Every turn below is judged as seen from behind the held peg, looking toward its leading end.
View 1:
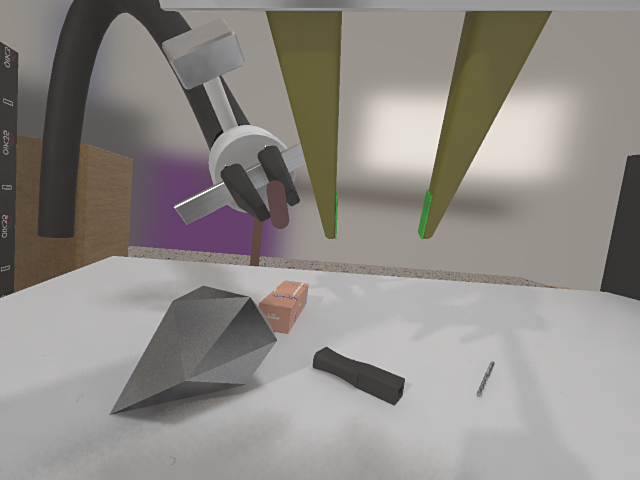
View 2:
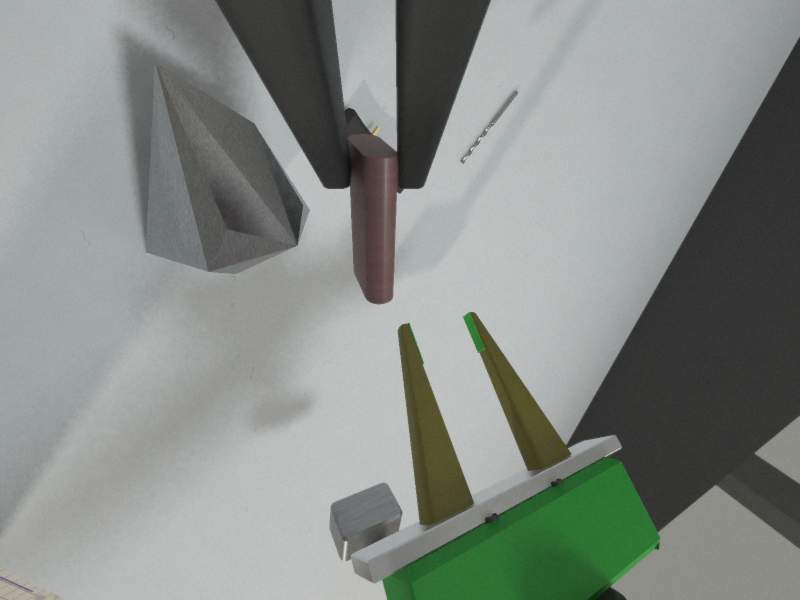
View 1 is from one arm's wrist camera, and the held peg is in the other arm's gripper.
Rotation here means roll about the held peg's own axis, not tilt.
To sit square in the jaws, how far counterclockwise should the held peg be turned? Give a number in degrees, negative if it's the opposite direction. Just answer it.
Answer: -19

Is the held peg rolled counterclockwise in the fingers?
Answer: Yes
